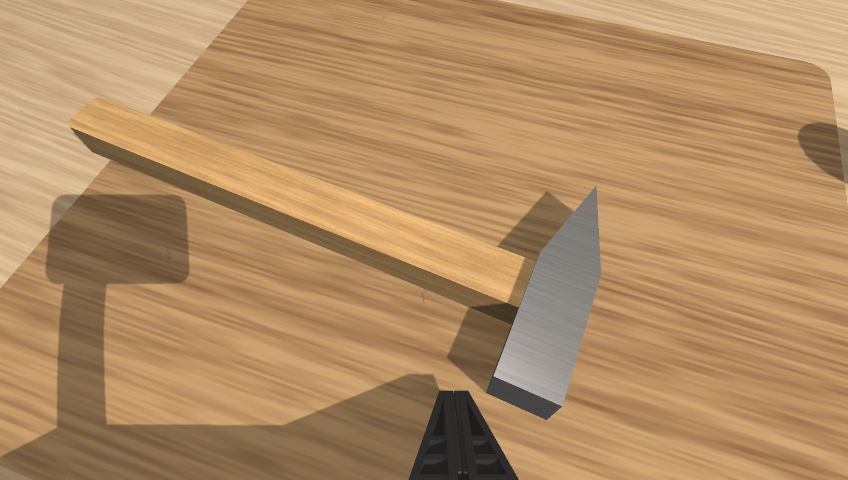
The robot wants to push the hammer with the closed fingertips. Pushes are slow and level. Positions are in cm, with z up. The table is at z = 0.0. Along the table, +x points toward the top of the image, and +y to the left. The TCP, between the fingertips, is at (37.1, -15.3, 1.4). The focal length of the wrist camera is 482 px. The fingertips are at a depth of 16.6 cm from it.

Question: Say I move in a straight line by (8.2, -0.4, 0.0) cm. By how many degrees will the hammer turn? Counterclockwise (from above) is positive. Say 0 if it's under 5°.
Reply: -35

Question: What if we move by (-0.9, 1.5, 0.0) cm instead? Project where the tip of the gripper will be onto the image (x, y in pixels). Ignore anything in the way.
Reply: (409, 437)

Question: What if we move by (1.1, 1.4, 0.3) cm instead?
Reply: (413, 374)
